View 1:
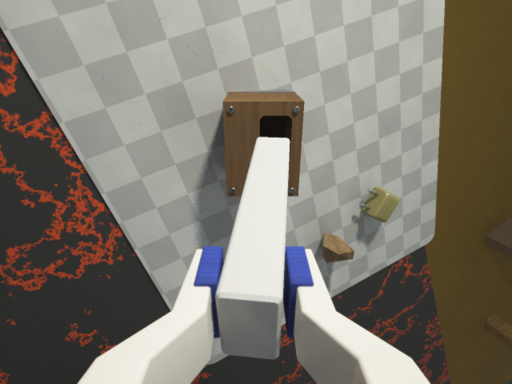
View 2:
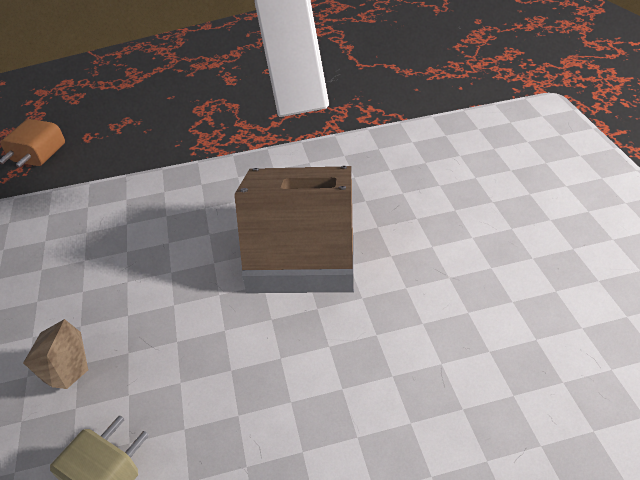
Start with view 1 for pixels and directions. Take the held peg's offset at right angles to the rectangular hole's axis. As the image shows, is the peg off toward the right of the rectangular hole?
No
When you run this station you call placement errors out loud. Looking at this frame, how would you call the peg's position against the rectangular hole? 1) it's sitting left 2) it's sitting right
1
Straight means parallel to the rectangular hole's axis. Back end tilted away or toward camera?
away
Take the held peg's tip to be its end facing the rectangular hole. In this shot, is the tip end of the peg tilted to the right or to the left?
It's tilted to the right.
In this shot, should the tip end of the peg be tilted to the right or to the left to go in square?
It should be tilted to the left.
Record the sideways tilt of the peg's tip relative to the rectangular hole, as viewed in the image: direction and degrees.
Right, 8°
